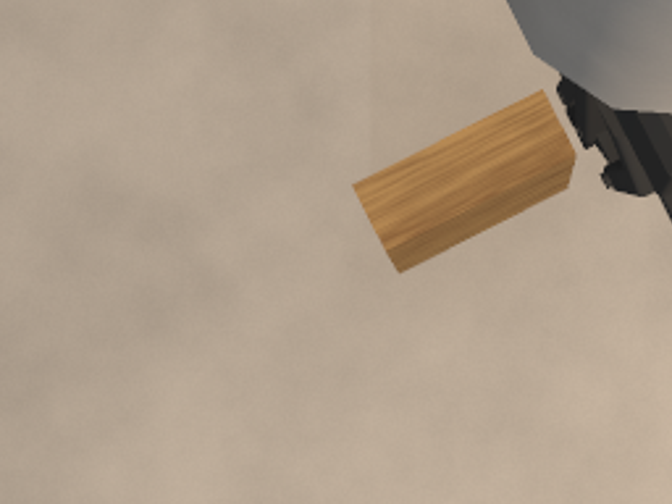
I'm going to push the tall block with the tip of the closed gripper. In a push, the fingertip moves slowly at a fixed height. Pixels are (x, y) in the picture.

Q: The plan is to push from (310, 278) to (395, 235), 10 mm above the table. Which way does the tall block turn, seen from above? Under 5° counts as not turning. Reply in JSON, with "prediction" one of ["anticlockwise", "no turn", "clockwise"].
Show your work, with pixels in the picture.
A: In the picture, it goes mostly right.
The center of mass is at (466, 186). Projected to the push's height, it's at (468, 198).
The push's line passes through the center of mass.
Pushing right, through the center of mass, slides it with almost no turn.
Answer: {"prediction": "no turn"}
